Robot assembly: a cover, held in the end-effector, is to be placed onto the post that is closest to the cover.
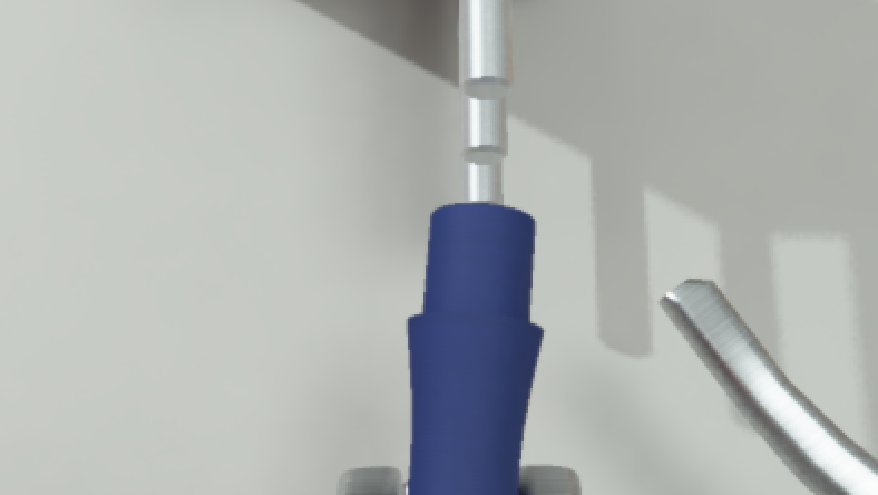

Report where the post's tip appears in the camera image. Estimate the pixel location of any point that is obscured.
(487, 92)

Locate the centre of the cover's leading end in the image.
(483, 216)

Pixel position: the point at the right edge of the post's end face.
(508, 91)

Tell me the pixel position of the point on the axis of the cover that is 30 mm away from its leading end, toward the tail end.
(463, 481)

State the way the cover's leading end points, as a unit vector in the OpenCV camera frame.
[0.08, -0.96, 0.27]

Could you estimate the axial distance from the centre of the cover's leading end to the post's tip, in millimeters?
16 mm

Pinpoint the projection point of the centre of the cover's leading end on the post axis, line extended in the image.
(489, 220)

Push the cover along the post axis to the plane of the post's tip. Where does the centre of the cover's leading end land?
(481, 87)

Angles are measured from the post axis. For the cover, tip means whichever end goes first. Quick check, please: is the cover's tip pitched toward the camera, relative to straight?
Yes

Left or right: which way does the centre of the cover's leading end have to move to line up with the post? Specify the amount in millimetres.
right, 1 mm

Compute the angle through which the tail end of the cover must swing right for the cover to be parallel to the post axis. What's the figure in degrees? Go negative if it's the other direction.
+5

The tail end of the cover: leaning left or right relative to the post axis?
left

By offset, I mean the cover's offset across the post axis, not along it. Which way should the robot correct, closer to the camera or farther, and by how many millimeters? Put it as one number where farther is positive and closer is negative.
+1 mm
